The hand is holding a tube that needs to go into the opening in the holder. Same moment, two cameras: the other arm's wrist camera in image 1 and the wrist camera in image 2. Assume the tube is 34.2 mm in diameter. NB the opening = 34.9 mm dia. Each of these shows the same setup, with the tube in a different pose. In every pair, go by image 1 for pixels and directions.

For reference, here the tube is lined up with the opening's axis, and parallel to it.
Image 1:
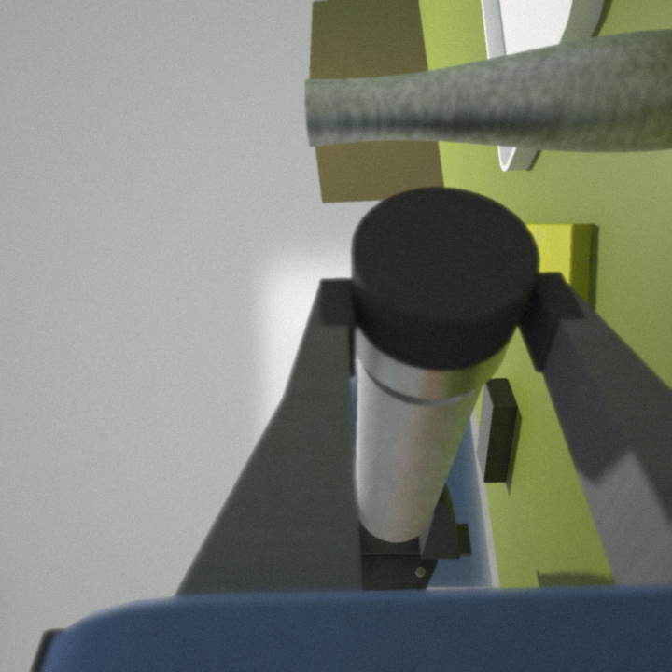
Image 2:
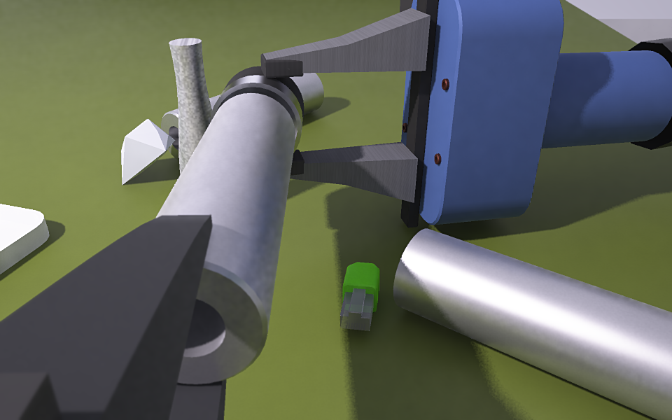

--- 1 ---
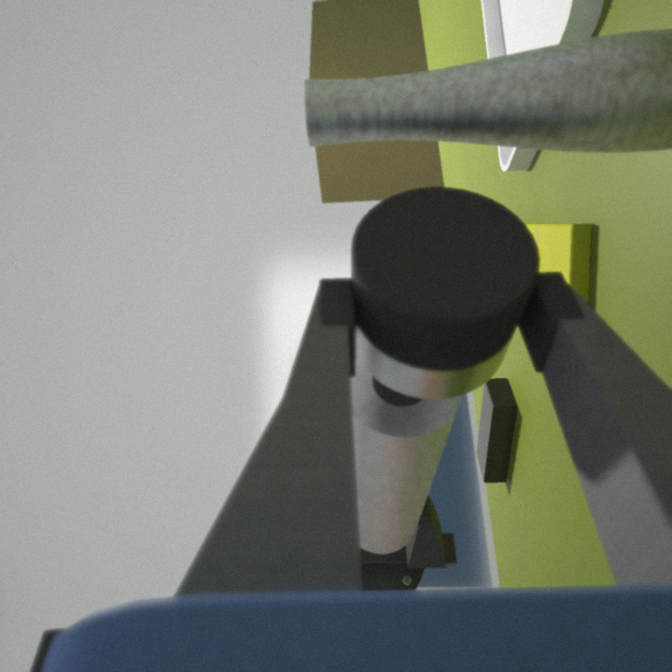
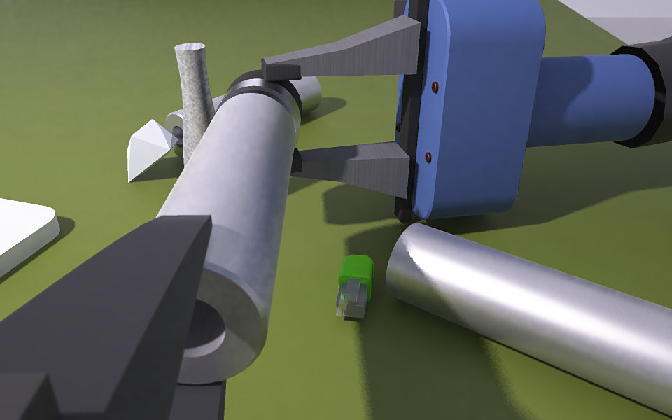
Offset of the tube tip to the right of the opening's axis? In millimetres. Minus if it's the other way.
-4.7
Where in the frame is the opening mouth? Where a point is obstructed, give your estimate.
(427, 331)
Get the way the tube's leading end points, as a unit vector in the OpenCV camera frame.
[-0.03, -0.58, -0.81]
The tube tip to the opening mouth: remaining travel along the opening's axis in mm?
22.0 mm

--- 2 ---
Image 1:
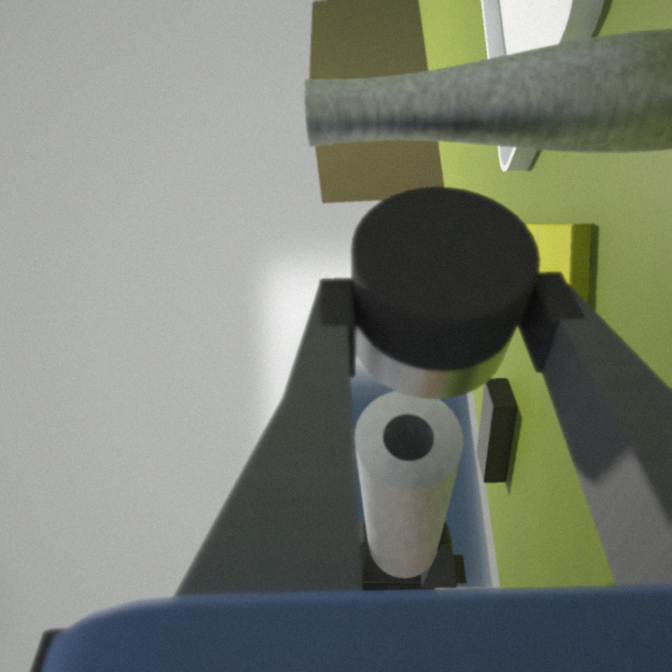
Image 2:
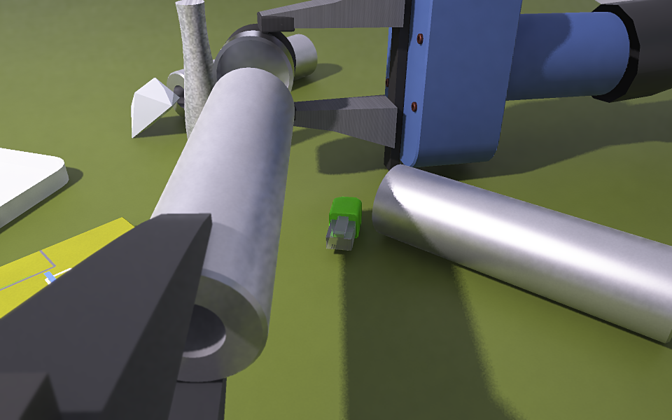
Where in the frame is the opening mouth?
(427, 331)
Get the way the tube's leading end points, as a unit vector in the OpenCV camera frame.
[-0.09, -0.58, -0.81]
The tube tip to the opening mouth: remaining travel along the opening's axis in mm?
50.5 mm

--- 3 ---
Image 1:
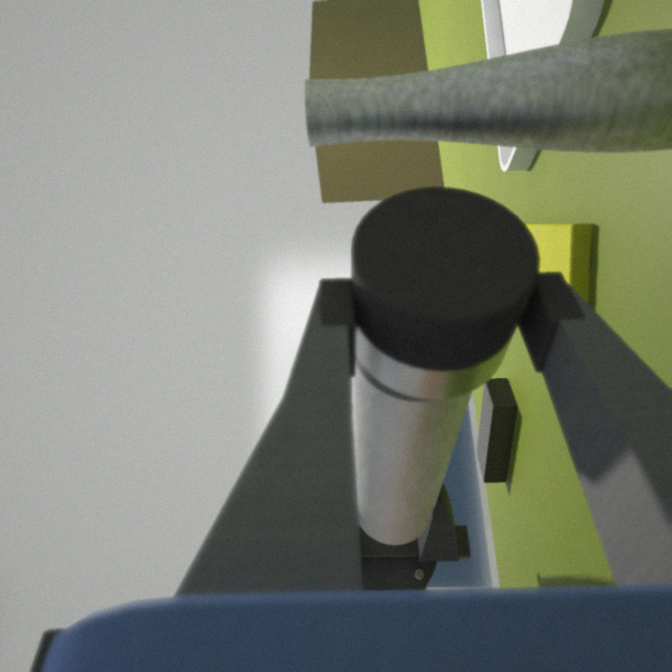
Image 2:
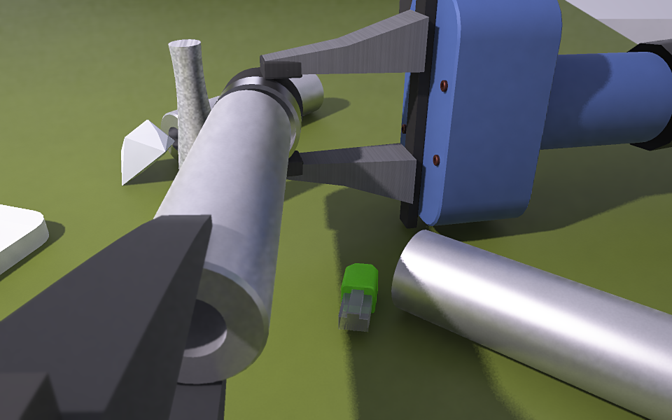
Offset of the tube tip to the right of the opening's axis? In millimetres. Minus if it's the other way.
-2.1
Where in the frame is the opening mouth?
(427, 331)
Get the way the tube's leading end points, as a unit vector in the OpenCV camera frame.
[-0.04, -0.60, -0.80]
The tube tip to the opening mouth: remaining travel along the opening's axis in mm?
8.0 mm

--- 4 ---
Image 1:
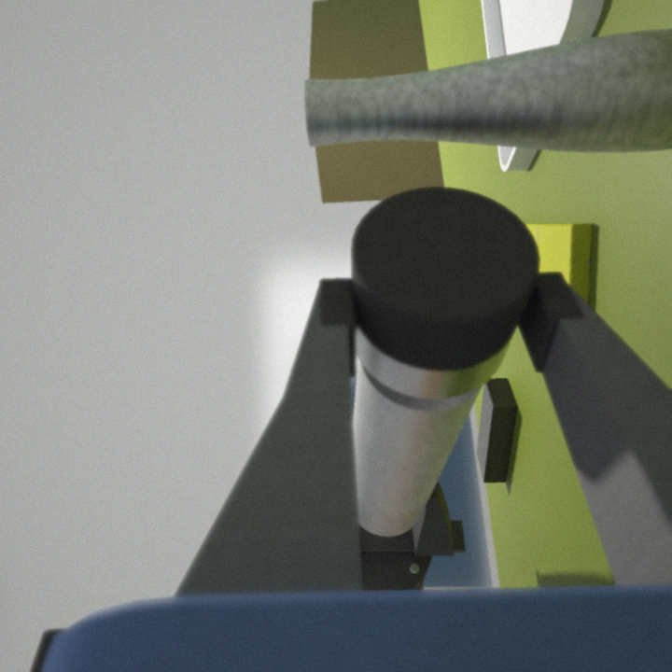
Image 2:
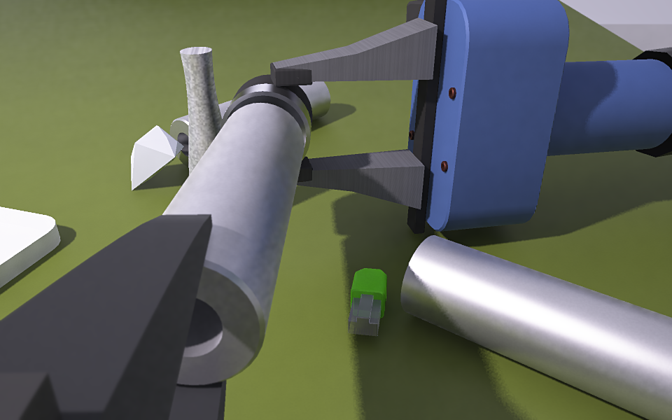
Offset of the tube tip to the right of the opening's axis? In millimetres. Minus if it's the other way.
0.0
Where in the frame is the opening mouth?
(427, 331)
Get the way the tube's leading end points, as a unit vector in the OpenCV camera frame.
[0.00, -0.56, -0.83]
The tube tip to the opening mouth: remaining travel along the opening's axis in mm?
9.9 mm
